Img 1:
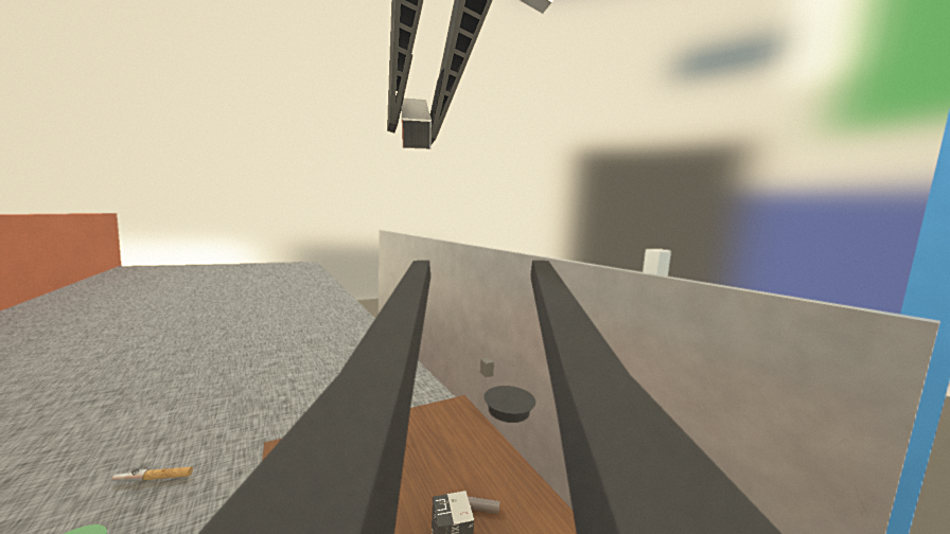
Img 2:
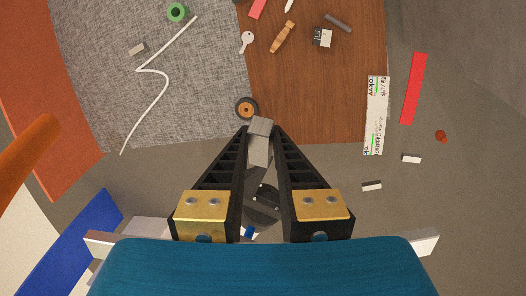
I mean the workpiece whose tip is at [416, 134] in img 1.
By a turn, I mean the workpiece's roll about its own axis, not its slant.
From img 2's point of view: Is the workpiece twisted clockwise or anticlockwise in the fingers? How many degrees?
clockwise, 17 deg
